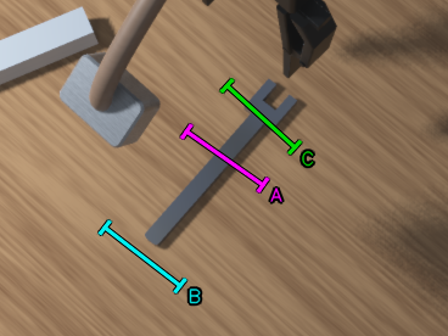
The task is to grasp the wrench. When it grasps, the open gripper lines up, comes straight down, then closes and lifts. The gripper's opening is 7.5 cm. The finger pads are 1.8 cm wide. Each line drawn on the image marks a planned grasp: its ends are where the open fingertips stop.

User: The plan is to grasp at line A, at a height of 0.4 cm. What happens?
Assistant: It's held firmly, and lifts cleanly.
